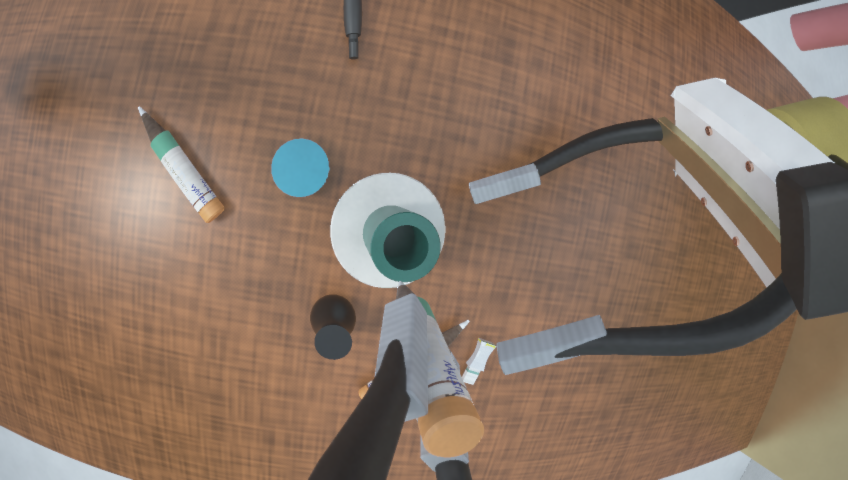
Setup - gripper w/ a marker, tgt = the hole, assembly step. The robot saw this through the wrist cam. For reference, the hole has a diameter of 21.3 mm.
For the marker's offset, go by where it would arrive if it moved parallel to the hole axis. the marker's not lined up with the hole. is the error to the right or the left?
to the left

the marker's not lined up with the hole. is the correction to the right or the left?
to the right

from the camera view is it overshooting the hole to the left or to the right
to the left

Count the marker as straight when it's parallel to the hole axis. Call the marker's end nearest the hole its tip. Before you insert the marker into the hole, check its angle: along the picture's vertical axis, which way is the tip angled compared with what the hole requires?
Up

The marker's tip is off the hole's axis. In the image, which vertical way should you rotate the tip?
Down

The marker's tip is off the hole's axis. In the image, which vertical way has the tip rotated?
Up

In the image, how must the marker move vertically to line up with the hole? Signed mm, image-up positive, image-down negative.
+10.7 mm

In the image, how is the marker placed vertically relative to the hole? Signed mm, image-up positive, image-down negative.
-10.7 mm
